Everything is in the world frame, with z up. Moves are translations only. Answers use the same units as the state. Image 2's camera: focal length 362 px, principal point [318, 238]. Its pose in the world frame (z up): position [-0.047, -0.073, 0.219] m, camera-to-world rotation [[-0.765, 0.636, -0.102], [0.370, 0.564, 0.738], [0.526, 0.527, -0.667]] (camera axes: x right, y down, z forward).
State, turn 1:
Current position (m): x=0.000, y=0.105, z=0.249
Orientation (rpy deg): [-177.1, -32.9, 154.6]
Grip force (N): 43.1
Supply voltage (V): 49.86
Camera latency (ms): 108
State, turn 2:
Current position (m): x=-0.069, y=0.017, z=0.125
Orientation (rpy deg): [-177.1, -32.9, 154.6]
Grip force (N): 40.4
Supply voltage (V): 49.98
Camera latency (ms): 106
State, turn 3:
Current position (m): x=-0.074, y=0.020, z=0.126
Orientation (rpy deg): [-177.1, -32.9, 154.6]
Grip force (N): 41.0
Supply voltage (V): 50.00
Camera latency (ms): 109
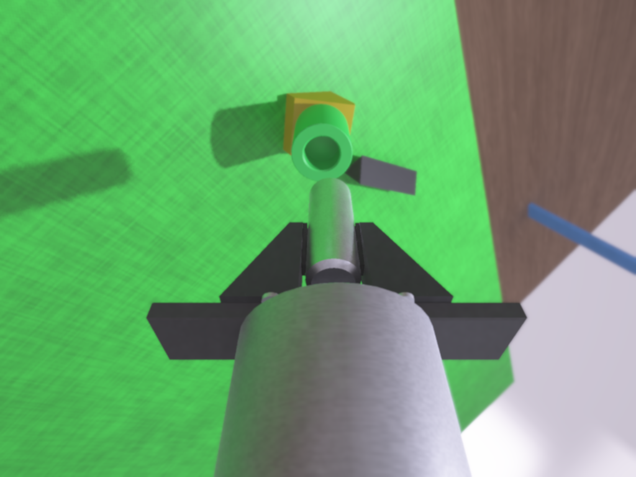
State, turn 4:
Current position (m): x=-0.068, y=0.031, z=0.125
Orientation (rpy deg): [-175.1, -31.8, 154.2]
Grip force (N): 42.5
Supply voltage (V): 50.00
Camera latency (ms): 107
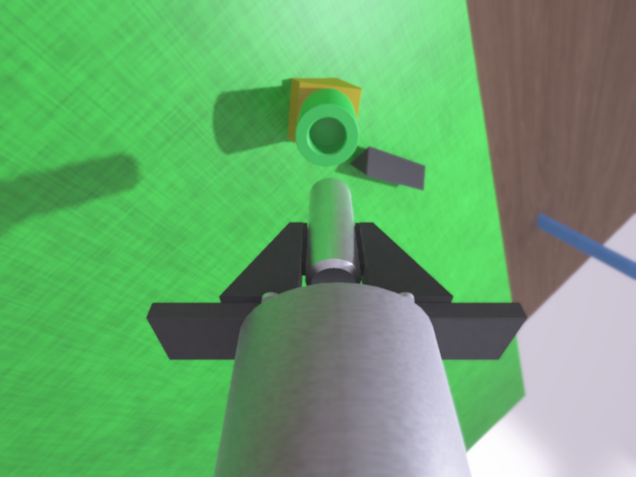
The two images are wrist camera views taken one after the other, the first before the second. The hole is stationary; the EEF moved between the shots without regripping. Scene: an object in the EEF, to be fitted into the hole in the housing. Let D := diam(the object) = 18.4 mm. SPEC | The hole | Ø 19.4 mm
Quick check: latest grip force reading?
42.5 N
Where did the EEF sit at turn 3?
x=-0.074, y=0.020, z=0.126
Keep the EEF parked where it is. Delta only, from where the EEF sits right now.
x=0.000, y=0.000, z=0.000
